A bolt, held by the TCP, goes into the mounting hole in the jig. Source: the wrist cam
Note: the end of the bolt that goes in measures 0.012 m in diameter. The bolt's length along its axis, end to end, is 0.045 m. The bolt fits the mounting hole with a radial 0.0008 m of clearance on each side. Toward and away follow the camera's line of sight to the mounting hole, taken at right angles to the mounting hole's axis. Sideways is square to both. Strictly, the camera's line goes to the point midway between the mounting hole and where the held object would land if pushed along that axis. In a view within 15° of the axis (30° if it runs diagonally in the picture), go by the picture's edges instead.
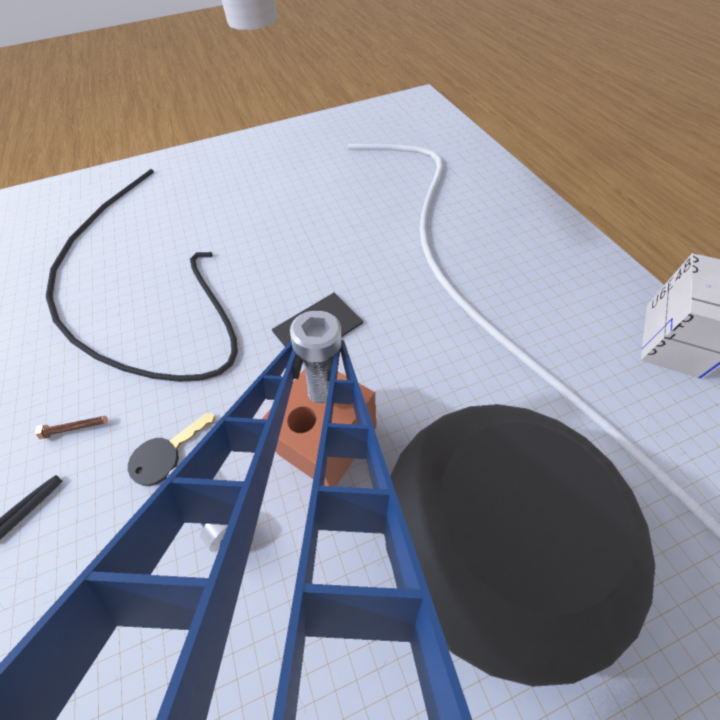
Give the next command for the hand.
Swing the bolt's top 6° left, pivoting on its lower end. Move the bolt 12.3 mm left and 5.9 mm towards the camera. Then push it straight in.
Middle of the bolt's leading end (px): x=321, y=392
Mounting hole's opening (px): x=301, y=419
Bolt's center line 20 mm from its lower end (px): x=318, y=367
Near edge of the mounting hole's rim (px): x=306, y=432
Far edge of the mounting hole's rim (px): x=297, y=407
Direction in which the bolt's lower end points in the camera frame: [-0.04, 0.60, 0.80]
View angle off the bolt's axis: 32°
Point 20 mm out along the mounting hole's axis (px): x=293, y=399
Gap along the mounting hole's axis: 6.9 mm
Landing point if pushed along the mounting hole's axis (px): x=323, y=399
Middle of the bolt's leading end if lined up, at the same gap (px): x=299, y=413
